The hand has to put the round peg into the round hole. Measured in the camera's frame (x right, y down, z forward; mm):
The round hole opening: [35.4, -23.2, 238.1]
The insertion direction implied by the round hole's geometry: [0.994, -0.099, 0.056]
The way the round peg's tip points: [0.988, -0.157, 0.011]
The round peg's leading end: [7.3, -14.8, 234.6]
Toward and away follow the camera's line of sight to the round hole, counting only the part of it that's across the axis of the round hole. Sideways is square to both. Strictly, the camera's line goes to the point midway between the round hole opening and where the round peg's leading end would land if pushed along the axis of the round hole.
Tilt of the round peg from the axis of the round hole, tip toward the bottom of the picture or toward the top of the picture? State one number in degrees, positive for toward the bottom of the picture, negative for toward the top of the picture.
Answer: -4
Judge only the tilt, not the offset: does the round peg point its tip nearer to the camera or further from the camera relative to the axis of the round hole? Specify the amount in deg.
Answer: nearer, 2 degrees
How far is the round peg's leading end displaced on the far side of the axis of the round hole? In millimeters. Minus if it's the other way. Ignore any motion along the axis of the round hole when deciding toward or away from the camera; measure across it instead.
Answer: -2
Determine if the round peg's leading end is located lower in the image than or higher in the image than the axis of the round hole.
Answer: lower
